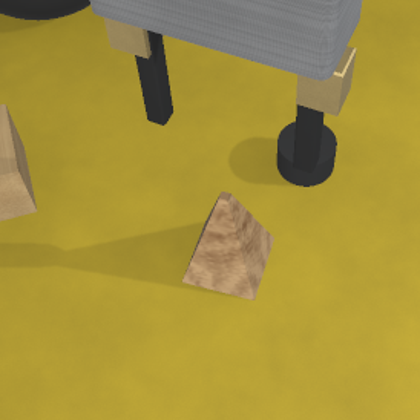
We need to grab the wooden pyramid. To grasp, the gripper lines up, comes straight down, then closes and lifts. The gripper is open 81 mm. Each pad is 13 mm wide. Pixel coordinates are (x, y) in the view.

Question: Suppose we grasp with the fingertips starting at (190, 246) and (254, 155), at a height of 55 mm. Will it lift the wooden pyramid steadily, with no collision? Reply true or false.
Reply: true
